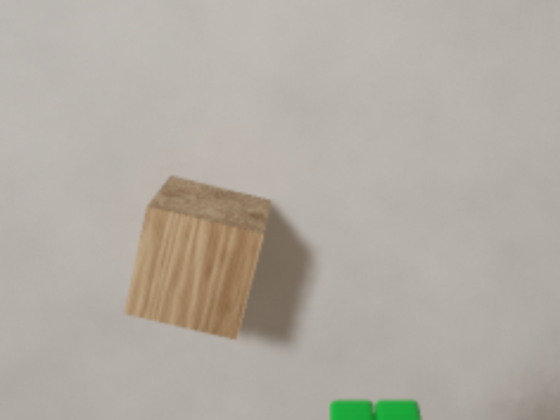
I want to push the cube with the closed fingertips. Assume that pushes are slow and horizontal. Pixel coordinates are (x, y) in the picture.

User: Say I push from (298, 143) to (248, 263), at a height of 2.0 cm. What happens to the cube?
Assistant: It slides, and turns clockwise by about 40° (seen from above).
